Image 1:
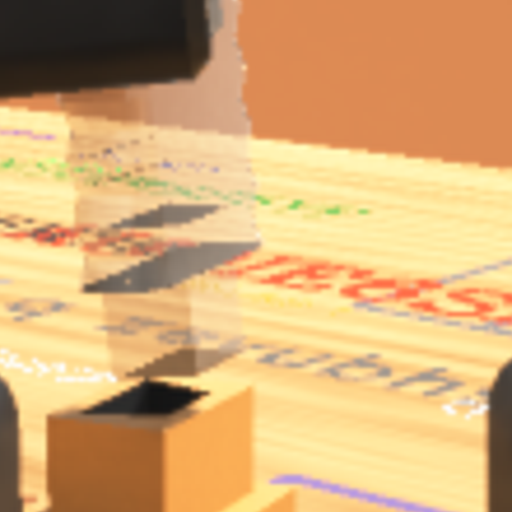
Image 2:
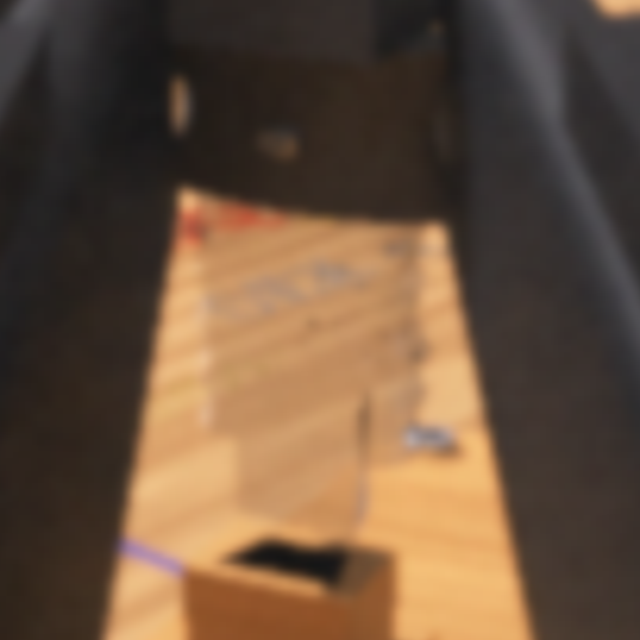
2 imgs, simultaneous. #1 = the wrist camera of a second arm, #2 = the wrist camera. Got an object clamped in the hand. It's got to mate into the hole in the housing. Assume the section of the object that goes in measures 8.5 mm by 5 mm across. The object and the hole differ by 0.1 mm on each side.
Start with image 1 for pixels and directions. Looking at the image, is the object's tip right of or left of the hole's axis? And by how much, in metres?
0.0020 m right
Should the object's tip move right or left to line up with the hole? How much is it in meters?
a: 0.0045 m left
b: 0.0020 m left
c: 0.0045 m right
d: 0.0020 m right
b
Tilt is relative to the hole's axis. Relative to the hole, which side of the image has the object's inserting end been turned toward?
Right
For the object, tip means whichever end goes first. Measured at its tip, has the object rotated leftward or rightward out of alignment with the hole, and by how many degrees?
Rightward, 5°
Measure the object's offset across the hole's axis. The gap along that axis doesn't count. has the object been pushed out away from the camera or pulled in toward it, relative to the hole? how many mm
pulled in toward the camera, 1.5 mm
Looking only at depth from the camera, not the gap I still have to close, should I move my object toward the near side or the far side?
Toward the far side.
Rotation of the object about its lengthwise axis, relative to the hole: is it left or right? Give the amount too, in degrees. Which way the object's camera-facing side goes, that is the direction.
2° left
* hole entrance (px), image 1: (152, 399)
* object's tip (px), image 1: (184, 363)
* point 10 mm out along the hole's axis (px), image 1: (149, 236)
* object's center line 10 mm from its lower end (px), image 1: (167, 197)
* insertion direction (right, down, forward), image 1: [0.01, 0.98, 0.19]
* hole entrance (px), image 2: (291, 559)
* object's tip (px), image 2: (313, 510)
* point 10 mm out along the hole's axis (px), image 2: (291, 418)
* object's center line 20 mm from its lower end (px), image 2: (308, 228)
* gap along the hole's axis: 0.0026 m
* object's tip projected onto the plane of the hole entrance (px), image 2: (313, 545)
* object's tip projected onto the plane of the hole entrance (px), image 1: (185, 406)
